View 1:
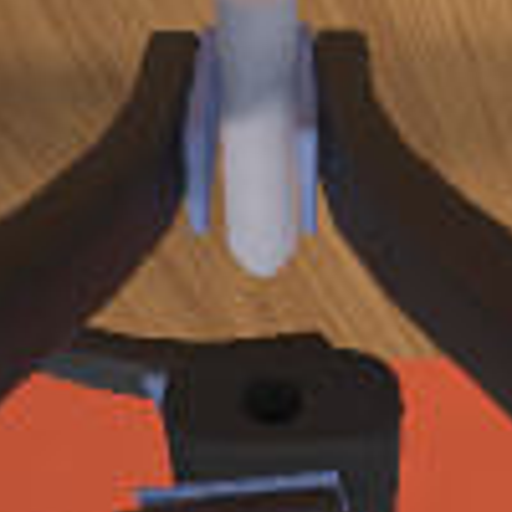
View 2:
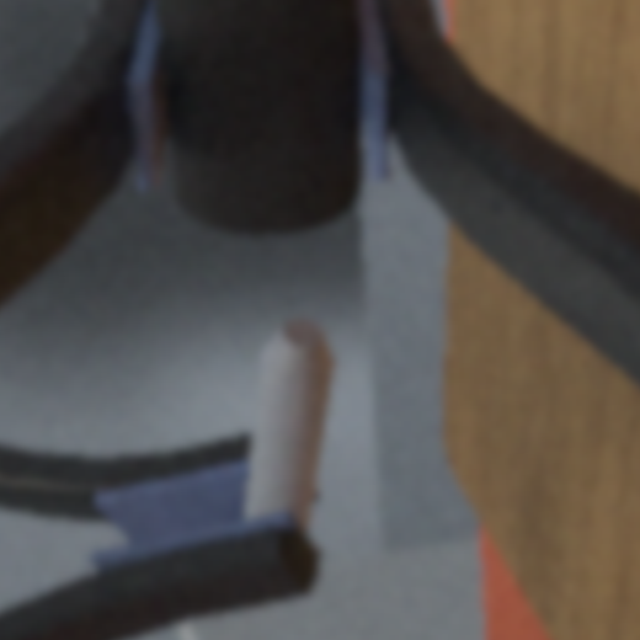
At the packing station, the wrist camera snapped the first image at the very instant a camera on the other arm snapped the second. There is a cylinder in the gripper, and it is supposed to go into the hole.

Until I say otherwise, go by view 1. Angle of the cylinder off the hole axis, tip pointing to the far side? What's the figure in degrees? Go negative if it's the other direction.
8
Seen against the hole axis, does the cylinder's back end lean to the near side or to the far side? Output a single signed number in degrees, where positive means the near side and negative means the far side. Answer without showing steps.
8
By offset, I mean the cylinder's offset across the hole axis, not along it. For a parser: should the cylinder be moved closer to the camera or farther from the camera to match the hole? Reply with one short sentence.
It should be moved closer to the camera.
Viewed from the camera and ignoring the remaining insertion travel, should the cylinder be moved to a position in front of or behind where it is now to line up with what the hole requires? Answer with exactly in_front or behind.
in_front
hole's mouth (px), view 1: [270, 400]
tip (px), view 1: [263, 261]
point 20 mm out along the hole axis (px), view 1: [265, 317]
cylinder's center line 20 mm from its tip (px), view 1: [260, 171]
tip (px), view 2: [302, 332]
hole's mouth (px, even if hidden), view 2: [262, 148]
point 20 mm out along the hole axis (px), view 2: [273, 282]
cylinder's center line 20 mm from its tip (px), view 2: [288, 437]
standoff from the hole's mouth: 28.4 mm
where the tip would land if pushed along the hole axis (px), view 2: [290, 147]
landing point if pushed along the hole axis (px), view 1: [270, 384]
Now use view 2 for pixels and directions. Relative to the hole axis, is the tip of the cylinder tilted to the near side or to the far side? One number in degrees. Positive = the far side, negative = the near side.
-1
